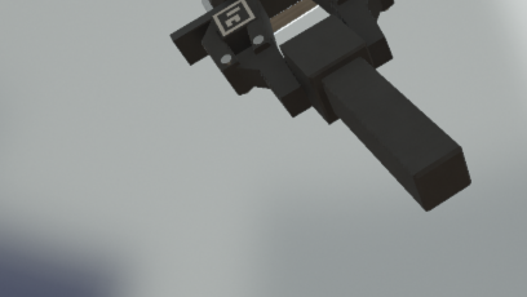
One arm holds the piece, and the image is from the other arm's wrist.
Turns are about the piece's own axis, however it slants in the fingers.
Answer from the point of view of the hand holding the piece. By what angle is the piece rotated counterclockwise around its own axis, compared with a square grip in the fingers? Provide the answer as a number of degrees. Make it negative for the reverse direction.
4

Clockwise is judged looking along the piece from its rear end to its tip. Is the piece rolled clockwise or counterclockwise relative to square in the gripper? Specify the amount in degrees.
4° counterclockwise
